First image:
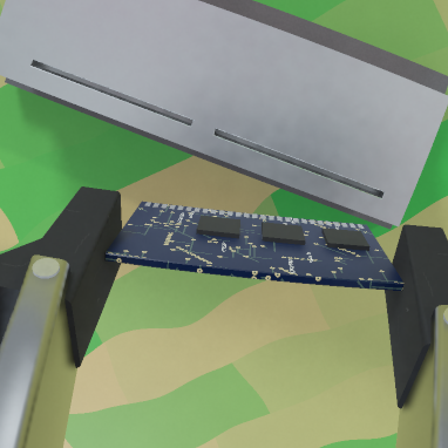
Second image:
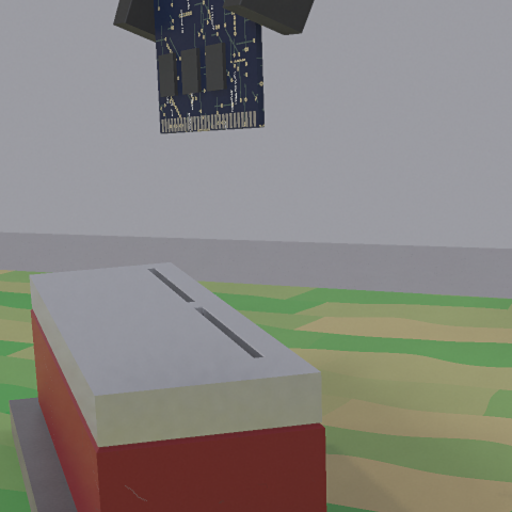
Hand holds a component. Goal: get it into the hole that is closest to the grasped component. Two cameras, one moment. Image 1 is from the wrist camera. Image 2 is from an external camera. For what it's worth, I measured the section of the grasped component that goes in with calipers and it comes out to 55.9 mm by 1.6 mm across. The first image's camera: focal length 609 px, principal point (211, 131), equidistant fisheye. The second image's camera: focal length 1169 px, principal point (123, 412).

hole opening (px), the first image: (300, 164)
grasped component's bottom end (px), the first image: (254, 216)
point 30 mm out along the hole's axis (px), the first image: (304, 182)
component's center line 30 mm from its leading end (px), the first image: (255, 257)
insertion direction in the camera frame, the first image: [0.11, -0.10, 0.99]
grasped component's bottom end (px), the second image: (208, 131)
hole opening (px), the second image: (170, 283)
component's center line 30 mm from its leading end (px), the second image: (203, 11)
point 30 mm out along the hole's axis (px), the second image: (164, 174)
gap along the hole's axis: 41.3 mm
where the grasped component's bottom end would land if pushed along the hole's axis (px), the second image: (214, 285)
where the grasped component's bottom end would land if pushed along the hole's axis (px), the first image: (259, 184)
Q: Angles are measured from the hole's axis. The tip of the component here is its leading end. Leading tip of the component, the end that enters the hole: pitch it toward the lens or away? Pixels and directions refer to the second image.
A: Away
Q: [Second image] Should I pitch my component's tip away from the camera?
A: Yes.
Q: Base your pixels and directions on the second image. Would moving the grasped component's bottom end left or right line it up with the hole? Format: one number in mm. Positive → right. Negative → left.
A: -12.3
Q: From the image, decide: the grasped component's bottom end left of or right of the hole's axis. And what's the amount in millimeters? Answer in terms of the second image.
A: right, 12.3 mm
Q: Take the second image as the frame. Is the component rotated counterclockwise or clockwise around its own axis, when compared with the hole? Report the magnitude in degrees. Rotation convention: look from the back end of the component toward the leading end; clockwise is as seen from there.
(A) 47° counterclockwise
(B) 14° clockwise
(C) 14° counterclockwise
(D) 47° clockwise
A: C
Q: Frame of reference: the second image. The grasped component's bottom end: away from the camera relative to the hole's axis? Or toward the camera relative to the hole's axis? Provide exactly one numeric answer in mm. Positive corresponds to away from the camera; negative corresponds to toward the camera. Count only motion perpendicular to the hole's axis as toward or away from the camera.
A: -7.0
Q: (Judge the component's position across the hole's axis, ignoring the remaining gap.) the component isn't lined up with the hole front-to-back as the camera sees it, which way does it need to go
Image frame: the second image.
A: back, away from the camera
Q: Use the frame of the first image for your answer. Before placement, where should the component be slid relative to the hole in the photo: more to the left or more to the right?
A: It should be slid more to the right.
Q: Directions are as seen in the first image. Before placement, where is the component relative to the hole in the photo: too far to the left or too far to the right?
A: It's too far to the left.
